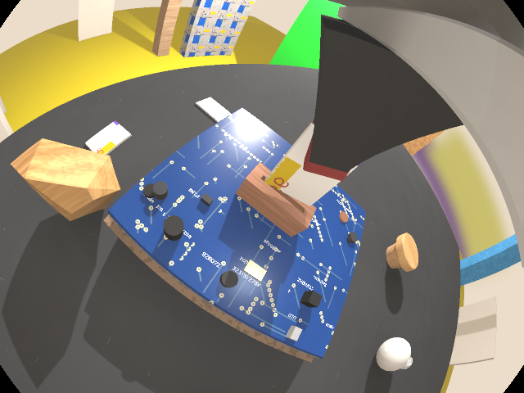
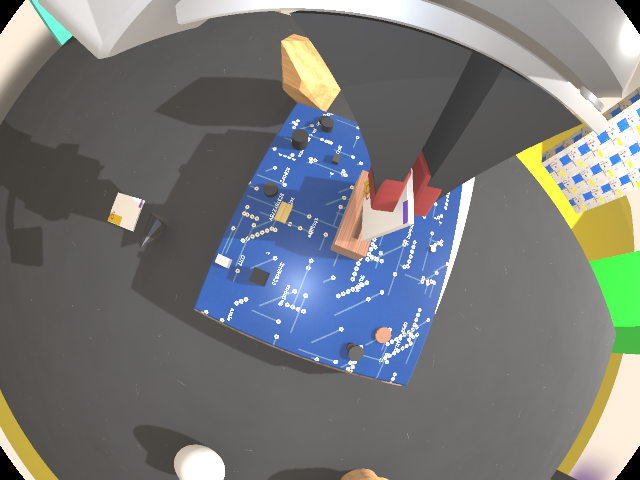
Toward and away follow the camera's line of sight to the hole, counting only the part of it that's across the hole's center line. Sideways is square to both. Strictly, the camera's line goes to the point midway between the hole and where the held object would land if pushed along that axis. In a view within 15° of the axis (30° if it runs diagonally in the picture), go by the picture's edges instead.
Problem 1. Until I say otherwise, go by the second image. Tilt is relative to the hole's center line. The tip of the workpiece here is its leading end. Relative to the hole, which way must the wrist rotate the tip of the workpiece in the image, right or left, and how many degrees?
Right, 7 degrees

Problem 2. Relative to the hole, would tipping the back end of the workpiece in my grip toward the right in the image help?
No

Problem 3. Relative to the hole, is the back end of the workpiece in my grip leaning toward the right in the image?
Yes

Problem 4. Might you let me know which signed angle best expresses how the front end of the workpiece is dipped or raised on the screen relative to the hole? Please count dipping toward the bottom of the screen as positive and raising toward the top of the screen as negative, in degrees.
-2°

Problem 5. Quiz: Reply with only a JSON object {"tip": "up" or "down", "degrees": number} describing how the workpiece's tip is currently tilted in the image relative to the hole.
{"tip": "up", "degrees": 2}

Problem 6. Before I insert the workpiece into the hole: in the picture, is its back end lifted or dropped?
Dropped

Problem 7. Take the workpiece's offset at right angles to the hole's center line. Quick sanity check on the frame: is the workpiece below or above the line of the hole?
Below

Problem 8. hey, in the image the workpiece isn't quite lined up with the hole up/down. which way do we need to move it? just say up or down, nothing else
up

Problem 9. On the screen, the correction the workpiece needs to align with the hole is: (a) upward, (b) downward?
(a) upward

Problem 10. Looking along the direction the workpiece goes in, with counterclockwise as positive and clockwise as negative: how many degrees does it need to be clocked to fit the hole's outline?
-16°
